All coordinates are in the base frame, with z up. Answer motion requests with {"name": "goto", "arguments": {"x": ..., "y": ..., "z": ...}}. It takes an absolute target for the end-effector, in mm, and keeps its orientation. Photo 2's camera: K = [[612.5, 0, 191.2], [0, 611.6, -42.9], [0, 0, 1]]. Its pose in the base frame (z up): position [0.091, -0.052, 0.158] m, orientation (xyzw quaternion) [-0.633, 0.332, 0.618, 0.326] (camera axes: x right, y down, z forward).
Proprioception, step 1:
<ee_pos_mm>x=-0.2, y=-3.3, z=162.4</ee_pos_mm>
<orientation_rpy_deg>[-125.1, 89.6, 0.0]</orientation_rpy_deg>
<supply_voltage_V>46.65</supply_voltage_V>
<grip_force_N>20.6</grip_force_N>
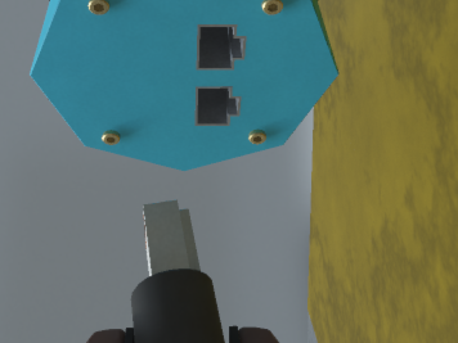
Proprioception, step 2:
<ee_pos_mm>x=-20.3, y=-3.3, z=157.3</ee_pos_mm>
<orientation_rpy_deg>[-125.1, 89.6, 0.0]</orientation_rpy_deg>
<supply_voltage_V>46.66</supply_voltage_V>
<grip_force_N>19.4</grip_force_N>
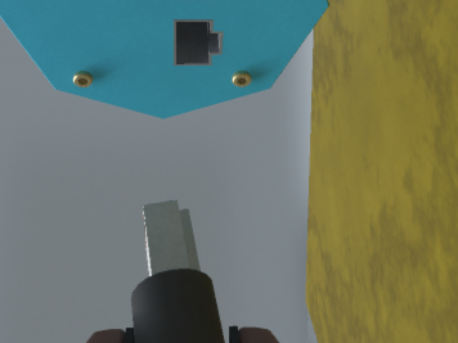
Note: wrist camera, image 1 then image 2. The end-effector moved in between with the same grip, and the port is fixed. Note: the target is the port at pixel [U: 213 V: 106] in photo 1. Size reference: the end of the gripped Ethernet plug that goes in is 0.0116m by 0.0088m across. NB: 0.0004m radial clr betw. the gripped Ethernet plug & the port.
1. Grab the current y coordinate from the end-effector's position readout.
-3.3 mm
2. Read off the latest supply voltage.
46.66 V
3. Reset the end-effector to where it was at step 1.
{"name": "goto", "arguments": {"x": -0.2, "y": -3.3, "z": 162.4}}
